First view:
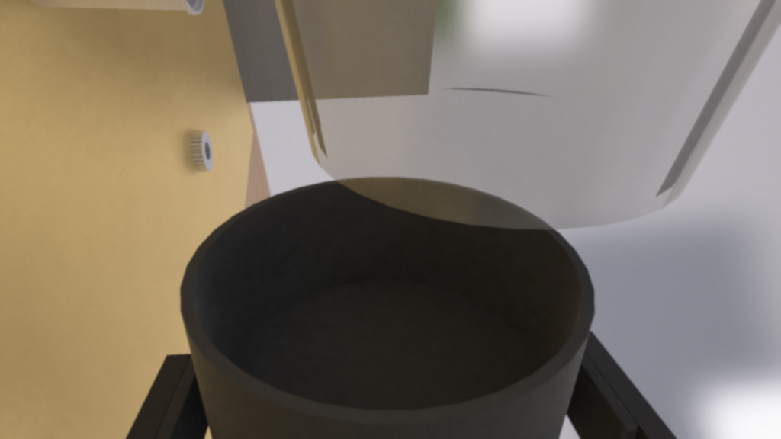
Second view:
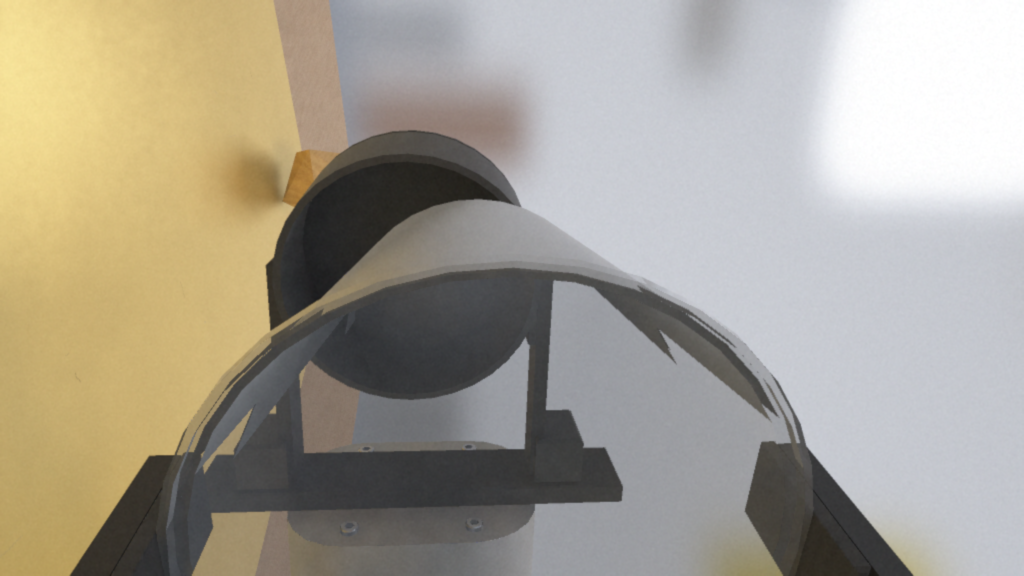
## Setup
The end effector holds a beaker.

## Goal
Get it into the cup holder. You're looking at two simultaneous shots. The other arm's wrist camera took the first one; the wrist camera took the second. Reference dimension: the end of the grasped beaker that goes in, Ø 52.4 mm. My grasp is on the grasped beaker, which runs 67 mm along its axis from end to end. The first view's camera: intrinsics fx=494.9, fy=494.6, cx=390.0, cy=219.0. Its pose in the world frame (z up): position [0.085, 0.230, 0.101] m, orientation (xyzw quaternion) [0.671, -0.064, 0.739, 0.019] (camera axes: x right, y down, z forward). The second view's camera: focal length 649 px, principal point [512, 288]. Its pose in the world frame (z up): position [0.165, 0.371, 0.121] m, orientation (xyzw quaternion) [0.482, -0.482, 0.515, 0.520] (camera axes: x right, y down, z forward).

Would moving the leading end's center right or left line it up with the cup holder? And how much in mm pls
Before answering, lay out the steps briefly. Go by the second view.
Leading end at [475, 318], cup holder at [409, 286]
Gap along the axis ≈ 19.7 mm
Pushed straight in, it lands at [472, 283]
Its miss has a component of 62.2 px right
Scale that way ≈ 4.18 px/mm
Offset = 62.2 / 4.18 = 14.9 mm
Final answer: left, 14.9 mm
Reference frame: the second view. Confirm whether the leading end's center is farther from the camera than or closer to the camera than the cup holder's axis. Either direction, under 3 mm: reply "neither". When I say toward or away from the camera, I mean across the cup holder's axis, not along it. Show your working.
The second view: leading end at [475, 318], cup holder at [409, 286]
The first view: leading end at [489, 139], cup holder at [388, 257]
Let g be the gap along the axis, d the offset away from the second view's camera, and s the offset to the right in the second view
s ≈ 14.9 mm
In the second view it looks 5.1 mm out along the axis: 0.39 g + 0.91 d - 0.11 s = 5.1
In the first view it looks 17.8 mm out along the axis: 0.83 g - 0.56 d + 0.05 s = 17.8
Solving: g = 19.8 mm, d = -1.1 mm
Final answer: neither
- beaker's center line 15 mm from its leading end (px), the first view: [503, 32]
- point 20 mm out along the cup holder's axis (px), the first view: [390, 141]
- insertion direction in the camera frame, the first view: [-0.02, 0.87, 0.49]
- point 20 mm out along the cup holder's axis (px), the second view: [405, 323]
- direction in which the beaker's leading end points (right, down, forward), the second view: [-0.09, -0.39, 0.91]
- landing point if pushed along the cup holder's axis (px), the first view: [476, 250]
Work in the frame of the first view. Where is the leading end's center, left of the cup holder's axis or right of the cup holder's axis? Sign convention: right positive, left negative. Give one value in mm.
14.3
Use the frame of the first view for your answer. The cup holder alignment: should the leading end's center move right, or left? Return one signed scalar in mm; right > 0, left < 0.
-14.3
